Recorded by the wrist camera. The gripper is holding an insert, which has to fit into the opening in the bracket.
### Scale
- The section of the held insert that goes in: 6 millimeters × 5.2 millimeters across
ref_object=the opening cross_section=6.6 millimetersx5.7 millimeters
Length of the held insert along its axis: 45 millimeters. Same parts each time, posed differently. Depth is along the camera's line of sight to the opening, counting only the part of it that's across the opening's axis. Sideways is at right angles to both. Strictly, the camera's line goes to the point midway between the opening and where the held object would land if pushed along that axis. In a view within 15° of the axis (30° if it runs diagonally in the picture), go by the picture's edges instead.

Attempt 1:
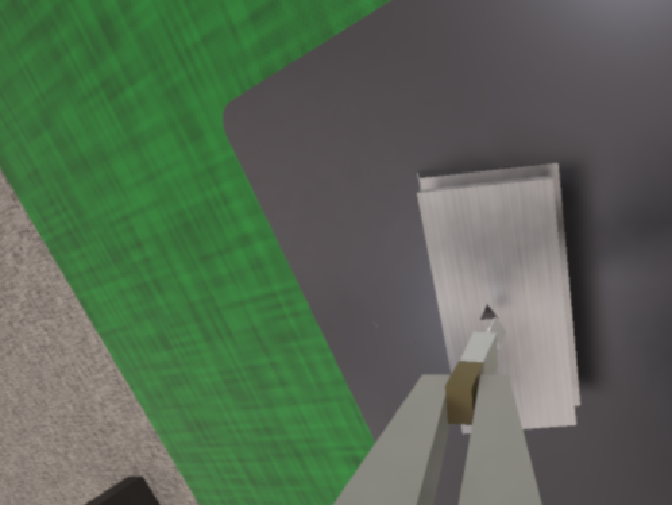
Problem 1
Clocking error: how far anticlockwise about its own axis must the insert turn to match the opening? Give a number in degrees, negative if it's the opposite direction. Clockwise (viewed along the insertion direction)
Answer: 6

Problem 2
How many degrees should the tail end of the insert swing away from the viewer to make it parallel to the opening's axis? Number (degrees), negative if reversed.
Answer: -2

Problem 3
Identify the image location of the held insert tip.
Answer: (496, 326)

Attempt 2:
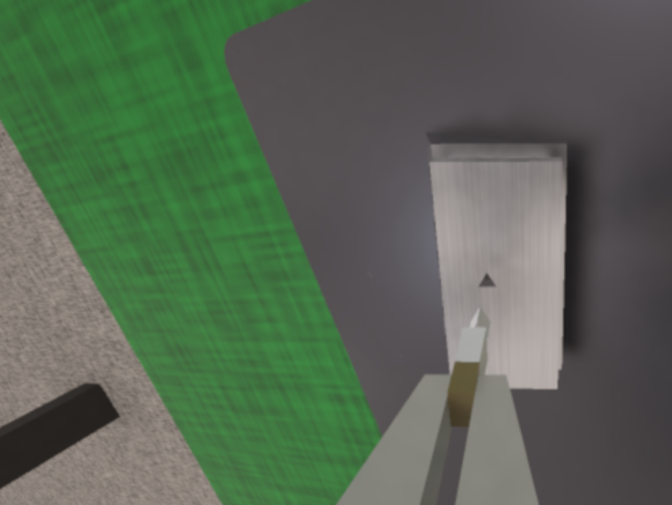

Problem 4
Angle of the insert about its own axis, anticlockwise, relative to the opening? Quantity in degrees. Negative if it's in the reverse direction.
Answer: 0

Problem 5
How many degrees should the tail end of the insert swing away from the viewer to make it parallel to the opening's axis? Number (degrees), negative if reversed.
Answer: 0

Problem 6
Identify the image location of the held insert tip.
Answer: (480, 316)

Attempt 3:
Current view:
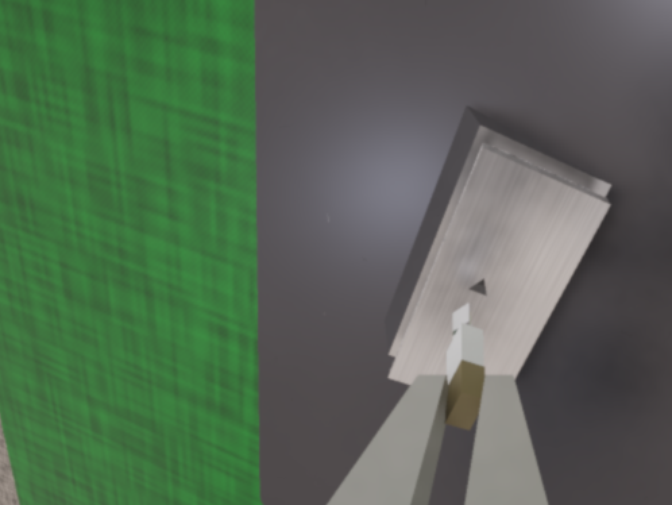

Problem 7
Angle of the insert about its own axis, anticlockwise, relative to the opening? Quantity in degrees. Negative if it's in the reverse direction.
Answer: -2

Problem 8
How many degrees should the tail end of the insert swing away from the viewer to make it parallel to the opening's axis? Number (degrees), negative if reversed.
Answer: -1

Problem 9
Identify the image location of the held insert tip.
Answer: (464, 311)

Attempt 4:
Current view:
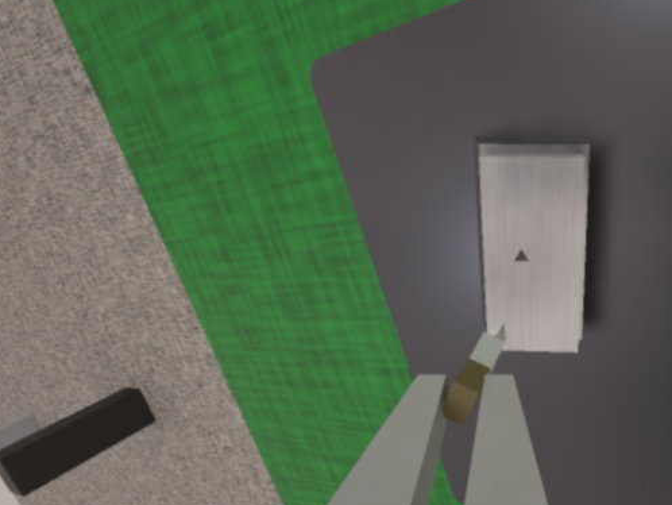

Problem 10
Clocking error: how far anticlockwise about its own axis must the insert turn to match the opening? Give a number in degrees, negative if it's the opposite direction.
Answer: 23

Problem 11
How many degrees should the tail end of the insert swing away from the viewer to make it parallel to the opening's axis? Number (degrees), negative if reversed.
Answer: 4

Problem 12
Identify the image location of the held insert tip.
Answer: (499, 330)

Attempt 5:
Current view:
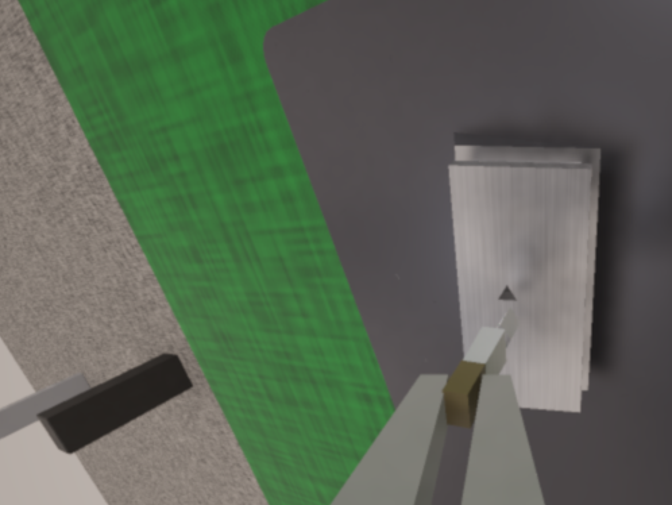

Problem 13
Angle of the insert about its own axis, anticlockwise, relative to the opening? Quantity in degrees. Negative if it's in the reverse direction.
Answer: 0

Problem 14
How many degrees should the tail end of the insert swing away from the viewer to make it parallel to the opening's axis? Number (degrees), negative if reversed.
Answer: -3

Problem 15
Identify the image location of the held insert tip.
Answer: (510, 316)

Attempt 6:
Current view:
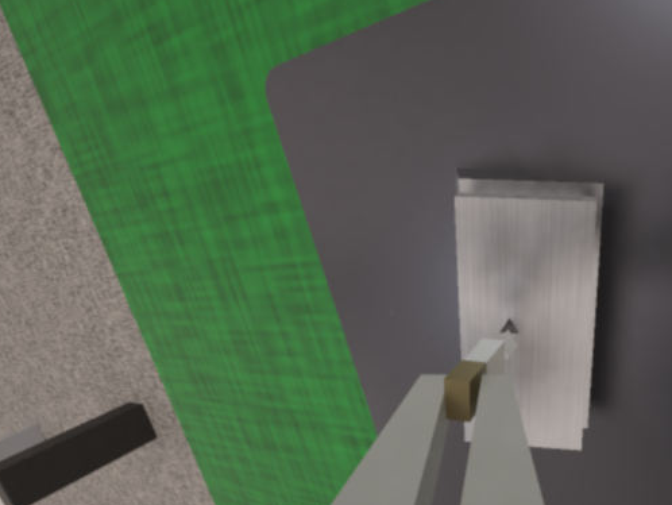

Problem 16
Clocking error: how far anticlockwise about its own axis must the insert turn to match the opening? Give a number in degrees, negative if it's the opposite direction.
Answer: -1

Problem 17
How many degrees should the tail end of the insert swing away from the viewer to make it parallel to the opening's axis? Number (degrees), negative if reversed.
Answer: 5

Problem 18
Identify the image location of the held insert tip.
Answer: (508, 339)

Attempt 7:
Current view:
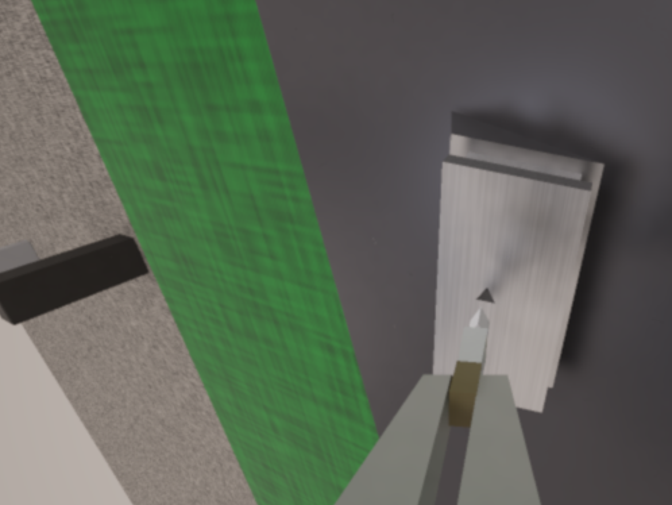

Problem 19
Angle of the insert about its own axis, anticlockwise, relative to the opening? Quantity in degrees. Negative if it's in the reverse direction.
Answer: 3

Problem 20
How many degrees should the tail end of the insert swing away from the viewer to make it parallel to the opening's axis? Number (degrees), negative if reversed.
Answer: 9

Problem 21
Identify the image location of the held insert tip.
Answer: (480, 316)

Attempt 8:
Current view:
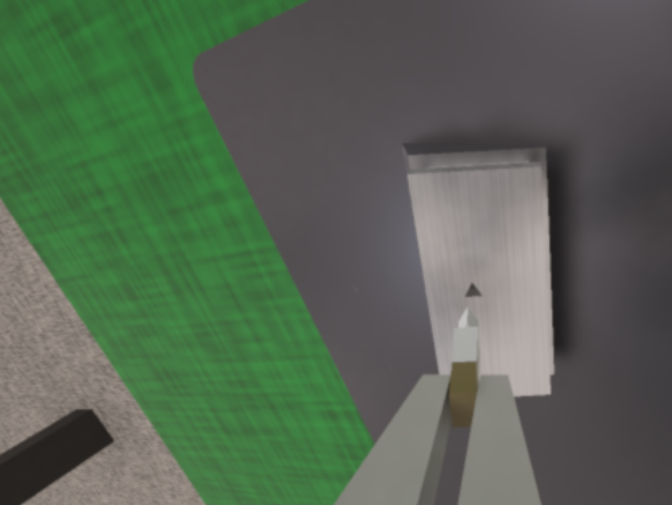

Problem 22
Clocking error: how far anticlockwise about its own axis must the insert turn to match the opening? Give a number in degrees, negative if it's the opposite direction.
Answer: 2

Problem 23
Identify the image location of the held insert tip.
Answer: (468, 316)
